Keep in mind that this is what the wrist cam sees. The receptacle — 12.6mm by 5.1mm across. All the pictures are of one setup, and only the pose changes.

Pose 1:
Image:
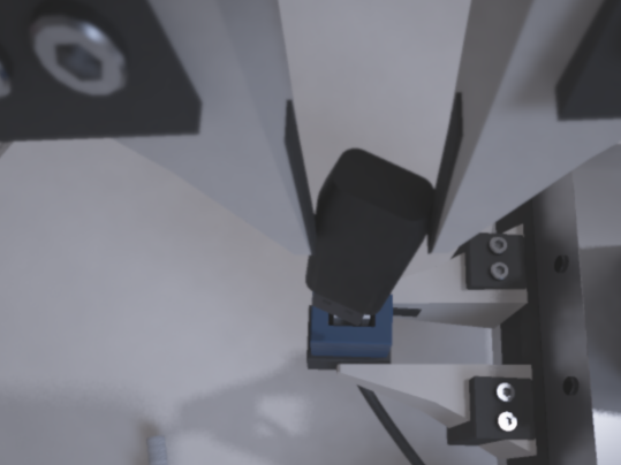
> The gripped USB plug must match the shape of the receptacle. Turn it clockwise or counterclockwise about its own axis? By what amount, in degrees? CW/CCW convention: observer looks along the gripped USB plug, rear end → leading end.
counterclockwise, 21°
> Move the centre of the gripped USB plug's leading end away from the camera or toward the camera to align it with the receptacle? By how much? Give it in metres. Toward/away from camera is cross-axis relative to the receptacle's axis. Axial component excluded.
away, 0.0038 m
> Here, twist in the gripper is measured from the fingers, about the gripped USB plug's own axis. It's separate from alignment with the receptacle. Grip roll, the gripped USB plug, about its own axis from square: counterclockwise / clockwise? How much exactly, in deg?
clockwise, 21°

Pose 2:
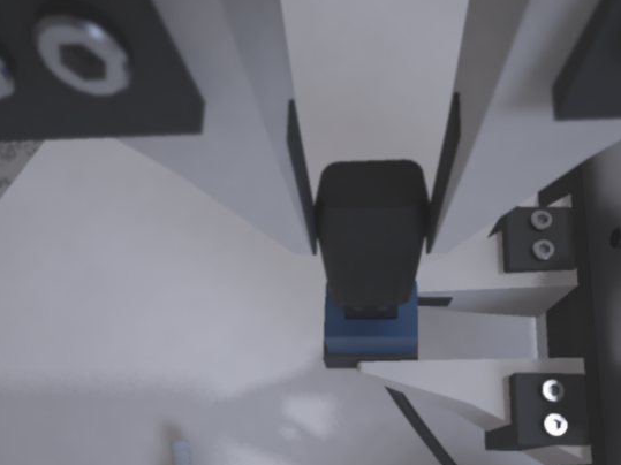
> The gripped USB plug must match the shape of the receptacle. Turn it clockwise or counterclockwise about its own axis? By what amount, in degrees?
0°
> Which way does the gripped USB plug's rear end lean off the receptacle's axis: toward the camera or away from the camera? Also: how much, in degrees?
0°
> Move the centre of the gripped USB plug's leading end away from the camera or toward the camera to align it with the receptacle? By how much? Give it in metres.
away, 0.0003 m
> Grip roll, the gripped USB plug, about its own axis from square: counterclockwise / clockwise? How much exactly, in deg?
0°

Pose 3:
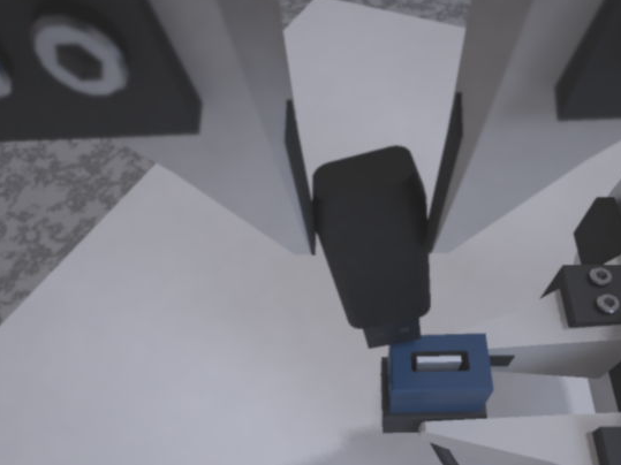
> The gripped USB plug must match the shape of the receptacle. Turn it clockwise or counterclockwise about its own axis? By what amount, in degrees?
clockwise, 6°
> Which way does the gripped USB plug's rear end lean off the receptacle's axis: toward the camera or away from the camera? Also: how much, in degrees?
toward, 2°
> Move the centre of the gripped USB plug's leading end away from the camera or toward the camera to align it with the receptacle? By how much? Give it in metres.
toward, 0.0038 m
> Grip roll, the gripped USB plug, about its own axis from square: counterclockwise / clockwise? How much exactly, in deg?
counterclockwise, 8°

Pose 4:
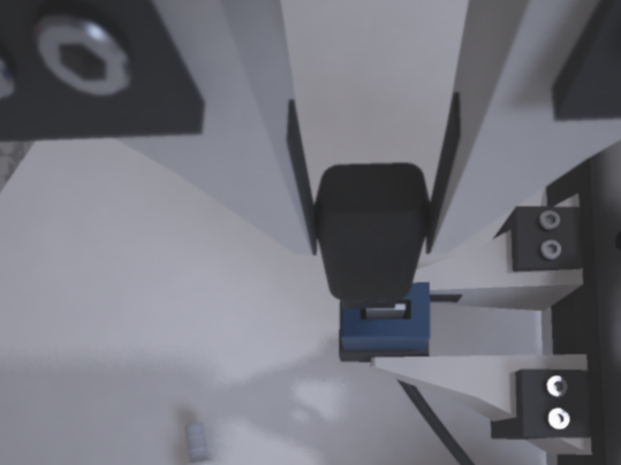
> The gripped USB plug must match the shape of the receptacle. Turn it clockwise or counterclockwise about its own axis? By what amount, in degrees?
0°
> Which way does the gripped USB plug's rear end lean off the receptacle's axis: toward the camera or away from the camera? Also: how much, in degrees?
0°
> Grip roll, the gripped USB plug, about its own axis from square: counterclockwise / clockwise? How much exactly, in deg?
0°
